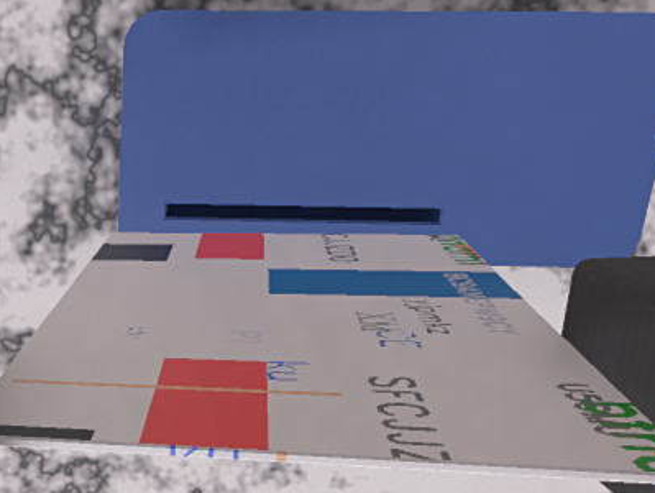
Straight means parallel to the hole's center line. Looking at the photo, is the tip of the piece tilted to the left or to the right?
To the right.

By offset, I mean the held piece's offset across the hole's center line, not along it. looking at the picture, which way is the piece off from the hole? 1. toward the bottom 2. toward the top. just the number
2

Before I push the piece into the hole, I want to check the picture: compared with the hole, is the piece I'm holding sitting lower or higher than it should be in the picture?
higher

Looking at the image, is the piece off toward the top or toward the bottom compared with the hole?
It's off toward the top of the image.

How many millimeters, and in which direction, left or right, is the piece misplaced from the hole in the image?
12.4 mm, left

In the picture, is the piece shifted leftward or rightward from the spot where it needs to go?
It's shifted leftward.

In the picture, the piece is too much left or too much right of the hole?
Too much left

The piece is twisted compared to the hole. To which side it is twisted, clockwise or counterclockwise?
Counterclockwise

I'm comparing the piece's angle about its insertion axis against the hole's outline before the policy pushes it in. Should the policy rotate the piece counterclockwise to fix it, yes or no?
No.

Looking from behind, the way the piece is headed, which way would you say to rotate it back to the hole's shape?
Clockwise.
